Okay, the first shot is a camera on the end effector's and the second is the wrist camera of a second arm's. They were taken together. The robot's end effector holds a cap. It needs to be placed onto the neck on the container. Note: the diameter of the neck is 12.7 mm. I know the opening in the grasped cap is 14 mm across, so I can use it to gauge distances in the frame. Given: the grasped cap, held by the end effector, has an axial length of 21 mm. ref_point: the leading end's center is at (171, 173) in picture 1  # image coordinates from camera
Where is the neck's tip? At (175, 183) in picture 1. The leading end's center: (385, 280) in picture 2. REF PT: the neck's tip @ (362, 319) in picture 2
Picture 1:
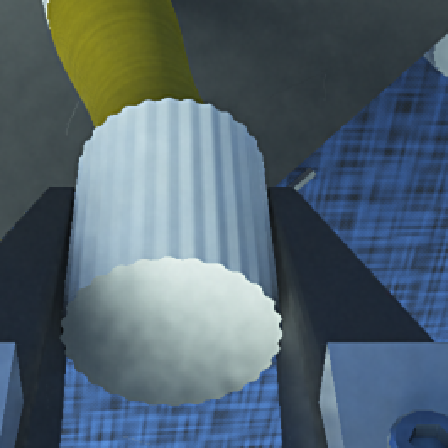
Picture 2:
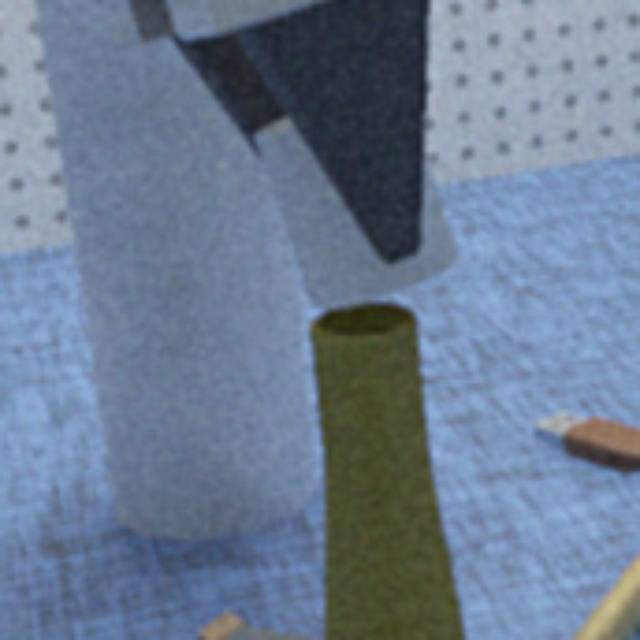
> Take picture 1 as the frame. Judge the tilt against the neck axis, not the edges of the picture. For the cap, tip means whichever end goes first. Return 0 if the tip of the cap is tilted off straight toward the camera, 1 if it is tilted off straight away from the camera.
0

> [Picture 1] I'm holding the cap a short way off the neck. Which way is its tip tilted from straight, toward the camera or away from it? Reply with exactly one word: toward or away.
toward

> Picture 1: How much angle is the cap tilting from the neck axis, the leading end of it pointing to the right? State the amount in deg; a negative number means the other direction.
13.5

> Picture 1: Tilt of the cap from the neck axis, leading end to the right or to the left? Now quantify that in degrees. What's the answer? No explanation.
Right, 13.5 degrees

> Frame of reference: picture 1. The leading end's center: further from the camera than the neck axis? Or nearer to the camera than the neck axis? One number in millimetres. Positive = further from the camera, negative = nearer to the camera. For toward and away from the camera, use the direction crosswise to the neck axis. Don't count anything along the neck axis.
-3.7

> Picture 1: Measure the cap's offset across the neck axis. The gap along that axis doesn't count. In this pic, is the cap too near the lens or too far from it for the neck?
Too near
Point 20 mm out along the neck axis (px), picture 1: (222, 303)
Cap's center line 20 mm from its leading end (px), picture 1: (171, 329)
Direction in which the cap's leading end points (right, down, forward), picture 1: [0.00, -0.60, 0.80]
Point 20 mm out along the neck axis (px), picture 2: (346, 152)
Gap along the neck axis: 3.6 mm
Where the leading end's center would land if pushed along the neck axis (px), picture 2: (388, 310)
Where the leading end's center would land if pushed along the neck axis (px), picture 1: (164, 154)

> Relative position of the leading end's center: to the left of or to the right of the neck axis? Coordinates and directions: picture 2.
Right

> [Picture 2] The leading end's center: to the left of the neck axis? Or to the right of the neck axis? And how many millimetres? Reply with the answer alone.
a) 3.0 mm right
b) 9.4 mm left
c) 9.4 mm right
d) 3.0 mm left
a
